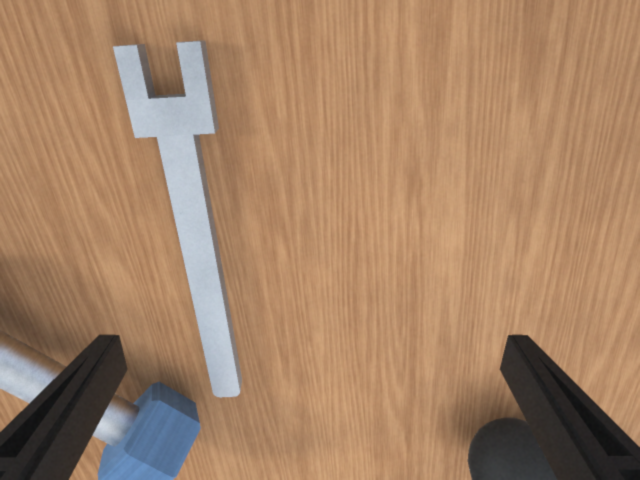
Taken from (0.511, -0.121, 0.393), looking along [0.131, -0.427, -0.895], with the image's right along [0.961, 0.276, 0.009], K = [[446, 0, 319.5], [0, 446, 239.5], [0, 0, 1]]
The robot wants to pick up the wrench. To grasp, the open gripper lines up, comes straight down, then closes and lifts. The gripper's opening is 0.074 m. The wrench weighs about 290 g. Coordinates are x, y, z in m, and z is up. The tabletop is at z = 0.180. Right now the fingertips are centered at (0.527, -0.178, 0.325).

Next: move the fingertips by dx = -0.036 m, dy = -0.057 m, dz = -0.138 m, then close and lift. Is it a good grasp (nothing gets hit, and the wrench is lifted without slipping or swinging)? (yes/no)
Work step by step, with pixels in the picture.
Open fingertips: (145, 241) and (288, 241)
Their height above the table: 0.006 m
Way in: clear.
The fingers overlap it by 0.004 m from their tips.
Width at the pads: 0.016 m
Once gripped, the pads press on it head-on.
Weight: about 290 g
Center of mass: (197, 234), 0.004 m horizontally from the middle of where it's gripped
The pads can hold that.
Answer: yes

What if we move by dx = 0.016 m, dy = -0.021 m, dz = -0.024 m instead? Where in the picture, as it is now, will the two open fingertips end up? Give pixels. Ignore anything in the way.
(213, 362) and (488, 362)

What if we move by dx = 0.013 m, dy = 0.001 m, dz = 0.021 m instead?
(155, 459) and (631, 458)

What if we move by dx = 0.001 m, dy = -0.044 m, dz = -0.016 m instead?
(136, 435) and (409, 435)
